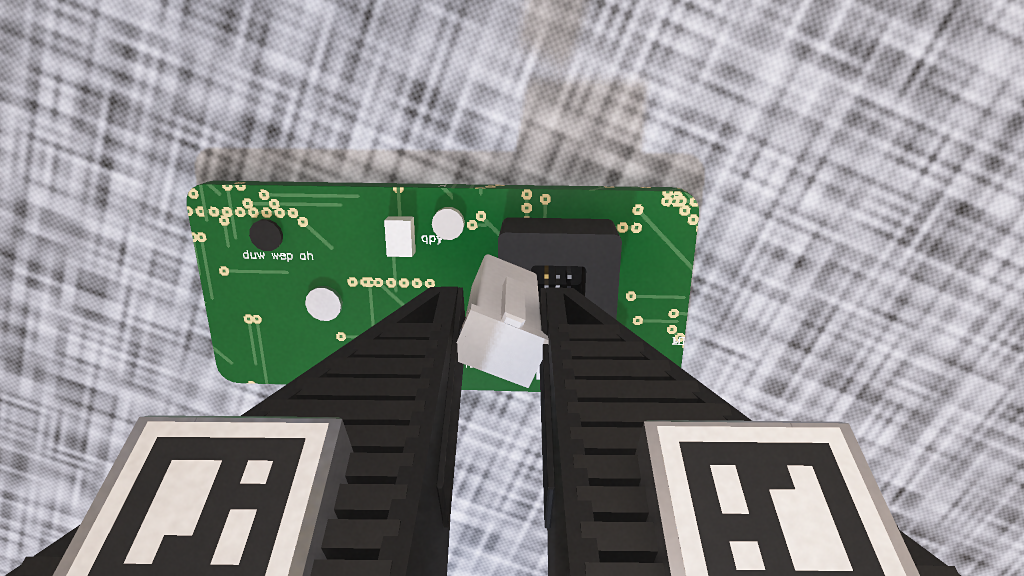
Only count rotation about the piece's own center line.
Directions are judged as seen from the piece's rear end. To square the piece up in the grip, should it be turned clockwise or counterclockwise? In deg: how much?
23° counterclockwise
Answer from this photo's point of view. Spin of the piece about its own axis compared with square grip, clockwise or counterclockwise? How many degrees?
23° clockwise
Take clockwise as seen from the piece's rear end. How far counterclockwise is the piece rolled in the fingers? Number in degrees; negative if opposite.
-23
